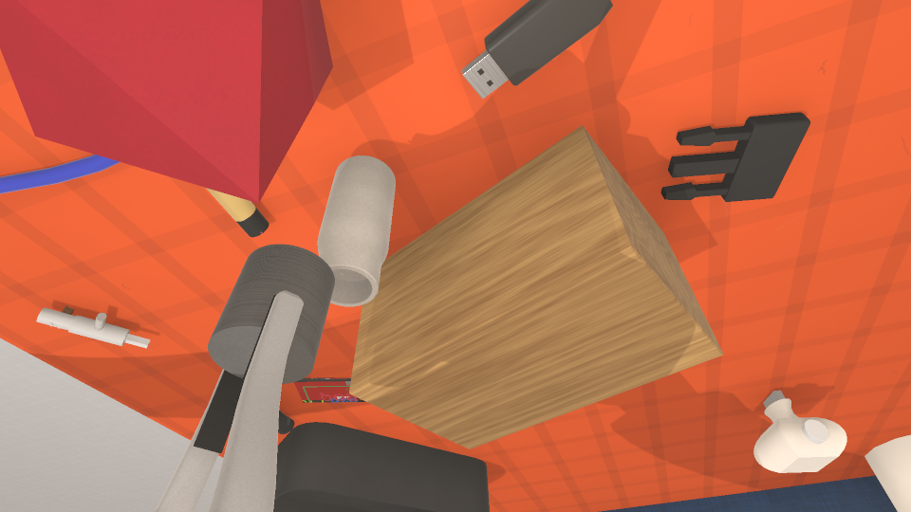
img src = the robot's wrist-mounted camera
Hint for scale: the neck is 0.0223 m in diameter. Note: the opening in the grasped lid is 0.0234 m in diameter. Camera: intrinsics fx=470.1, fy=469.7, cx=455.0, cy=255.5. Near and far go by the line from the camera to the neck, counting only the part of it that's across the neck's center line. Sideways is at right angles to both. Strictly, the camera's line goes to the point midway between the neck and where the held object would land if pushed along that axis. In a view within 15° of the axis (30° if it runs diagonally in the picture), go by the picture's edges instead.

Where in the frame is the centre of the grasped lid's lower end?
(291, 275)
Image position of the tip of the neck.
(345, 287)
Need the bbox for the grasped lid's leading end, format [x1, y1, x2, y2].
[245, 243, 335, 303]
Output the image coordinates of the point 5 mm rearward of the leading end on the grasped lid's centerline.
(286, 287)
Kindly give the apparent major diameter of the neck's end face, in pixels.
63 px
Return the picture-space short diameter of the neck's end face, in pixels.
40 px
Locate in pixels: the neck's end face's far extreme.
(339, 305)
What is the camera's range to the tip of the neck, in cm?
16.6 cm
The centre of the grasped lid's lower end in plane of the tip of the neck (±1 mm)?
No
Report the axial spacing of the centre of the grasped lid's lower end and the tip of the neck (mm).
5.7 mm
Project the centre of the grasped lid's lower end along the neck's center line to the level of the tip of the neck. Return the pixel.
(295, 262)
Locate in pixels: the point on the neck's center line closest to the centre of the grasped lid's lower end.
(343, 300)
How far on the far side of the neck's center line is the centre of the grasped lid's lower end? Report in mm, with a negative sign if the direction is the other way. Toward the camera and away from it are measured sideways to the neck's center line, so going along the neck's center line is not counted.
-7.1
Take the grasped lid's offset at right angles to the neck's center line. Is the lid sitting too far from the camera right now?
No
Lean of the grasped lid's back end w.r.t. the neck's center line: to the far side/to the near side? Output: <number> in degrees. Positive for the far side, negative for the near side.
-1
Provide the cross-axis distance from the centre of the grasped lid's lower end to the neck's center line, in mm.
19.0 mm
